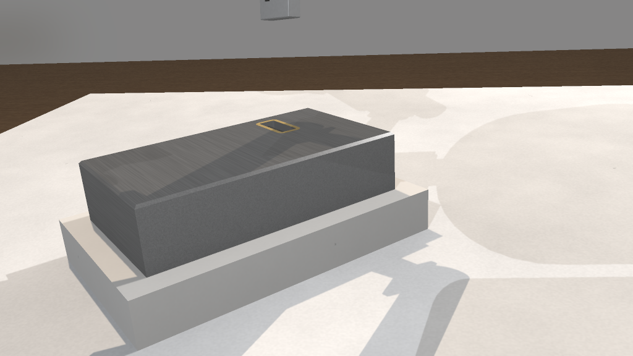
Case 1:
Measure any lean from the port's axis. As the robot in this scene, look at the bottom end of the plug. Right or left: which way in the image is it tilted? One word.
left
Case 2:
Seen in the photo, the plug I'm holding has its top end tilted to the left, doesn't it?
No
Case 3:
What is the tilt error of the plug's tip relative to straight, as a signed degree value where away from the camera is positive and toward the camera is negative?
-11°
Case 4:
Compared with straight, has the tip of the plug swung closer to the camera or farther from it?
closer
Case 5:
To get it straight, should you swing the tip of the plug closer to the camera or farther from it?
farther
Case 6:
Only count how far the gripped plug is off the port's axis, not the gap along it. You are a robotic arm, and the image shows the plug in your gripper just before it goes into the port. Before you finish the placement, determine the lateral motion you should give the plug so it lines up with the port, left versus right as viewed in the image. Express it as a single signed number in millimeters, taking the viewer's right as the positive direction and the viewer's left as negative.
-3 mm
